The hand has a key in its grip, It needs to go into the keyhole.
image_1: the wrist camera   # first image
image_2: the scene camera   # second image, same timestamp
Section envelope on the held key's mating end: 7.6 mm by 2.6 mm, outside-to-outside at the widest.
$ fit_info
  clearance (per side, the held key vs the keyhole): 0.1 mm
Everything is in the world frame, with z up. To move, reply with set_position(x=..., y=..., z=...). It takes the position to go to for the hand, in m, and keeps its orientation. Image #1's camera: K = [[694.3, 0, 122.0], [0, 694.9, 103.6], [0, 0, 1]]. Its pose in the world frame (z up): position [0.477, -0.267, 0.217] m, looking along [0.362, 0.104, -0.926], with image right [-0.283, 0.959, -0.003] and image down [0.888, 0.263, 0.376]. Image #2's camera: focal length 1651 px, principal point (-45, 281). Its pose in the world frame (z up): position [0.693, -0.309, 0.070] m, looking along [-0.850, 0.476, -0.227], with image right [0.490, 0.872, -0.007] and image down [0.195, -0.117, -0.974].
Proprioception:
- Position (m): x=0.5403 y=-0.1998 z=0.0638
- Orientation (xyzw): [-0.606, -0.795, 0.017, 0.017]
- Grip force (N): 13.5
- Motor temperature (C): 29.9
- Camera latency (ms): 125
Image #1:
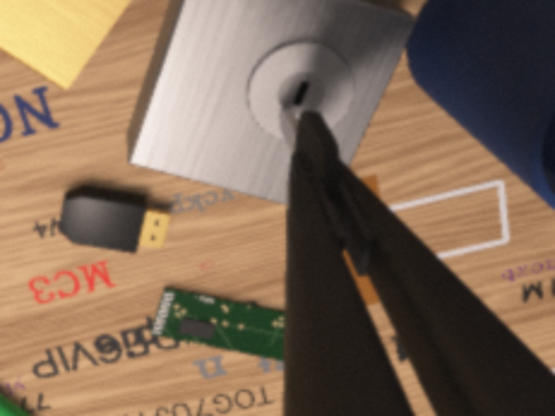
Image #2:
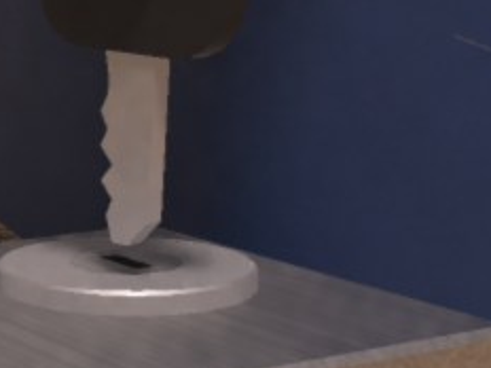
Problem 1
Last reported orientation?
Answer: [-0.606, -0.795, 0.017, 0.017]
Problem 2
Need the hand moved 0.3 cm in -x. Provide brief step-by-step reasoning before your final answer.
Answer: Now at x=0.5403 y=-0.1998 z=0.0638
Move by x=-0.0030 y=0.0000 z=0.0000
x: 0.5403 - 0.0030 = 0.5373
y: -0.1998 + 0.0000 = -0.1998
z: 0.0638 + 0.0000 = 0.0638
=> set_position(x=0.5373, y=-0.1998, z=0.0638)
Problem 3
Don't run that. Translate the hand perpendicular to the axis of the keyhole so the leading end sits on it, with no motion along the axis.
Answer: set_position(x=0.5347, y=-0.1958, z=0.0638)
